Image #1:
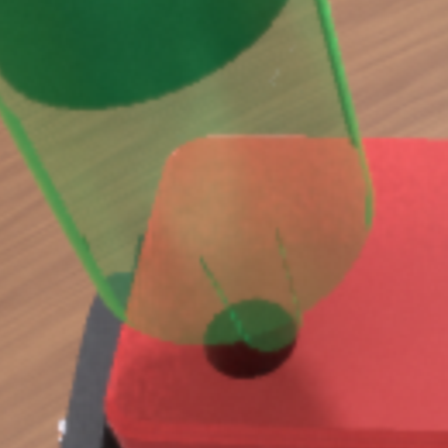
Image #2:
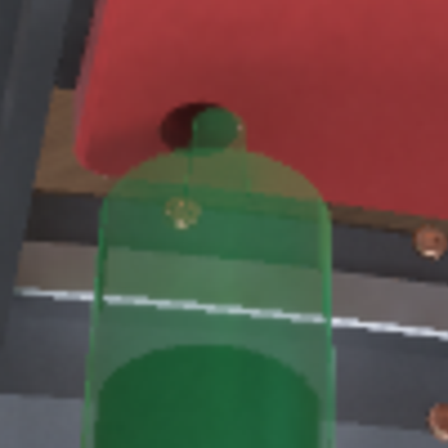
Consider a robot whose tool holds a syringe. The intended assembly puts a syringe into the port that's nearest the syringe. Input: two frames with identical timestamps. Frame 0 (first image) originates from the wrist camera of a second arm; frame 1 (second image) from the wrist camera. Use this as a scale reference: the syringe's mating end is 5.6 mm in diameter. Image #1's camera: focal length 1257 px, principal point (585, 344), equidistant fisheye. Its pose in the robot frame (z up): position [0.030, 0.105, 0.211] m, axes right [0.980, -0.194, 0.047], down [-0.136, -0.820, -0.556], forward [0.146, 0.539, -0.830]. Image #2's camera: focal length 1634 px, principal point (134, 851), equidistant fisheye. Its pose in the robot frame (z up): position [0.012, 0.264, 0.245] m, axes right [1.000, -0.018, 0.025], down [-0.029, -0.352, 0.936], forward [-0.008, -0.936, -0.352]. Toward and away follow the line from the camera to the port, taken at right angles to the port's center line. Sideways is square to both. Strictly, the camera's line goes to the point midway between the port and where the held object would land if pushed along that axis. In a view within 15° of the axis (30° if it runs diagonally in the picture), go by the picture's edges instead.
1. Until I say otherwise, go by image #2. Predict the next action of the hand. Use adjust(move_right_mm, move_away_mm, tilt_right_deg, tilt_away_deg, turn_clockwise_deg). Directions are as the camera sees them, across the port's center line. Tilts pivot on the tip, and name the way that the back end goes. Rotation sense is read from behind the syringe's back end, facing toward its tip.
adjust(-1.8, 0.5, 5, 0, 0)
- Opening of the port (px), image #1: (249, 338)
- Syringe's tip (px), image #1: (271, 324)
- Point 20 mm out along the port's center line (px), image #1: (196, 152)
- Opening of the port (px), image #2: (199, 130)
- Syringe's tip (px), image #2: (218, 126)
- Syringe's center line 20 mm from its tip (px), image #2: (213, 293)
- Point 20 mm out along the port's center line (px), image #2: (210, 294)
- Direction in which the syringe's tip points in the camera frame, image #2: [0.05, -0.94, 0.35]
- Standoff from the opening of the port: 0.3 mm
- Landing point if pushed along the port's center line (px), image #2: (218, 124)
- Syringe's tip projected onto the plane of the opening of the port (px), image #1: (272, 327)
